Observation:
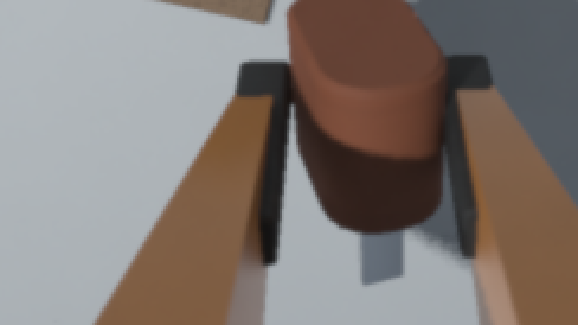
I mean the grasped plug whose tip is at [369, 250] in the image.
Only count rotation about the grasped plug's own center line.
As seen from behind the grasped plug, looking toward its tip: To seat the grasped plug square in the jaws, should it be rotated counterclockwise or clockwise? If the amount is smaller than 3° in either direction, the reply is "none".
Clockwise
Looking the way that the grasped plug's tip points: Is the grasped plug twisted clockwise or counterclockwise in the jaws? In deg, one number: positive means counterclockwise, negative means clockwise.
+16
